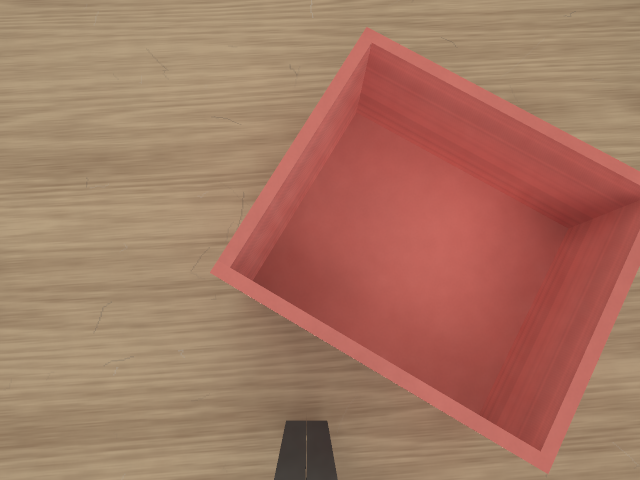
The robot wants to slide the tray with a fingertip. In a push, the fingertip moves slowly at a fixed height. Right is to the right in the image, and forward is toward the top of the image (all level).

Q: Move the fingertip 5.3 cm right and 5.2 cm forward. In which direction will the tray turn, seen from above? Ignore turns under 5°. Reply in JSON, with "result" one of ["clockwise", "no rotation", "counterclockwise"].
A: {"result": "counterclockwise"}
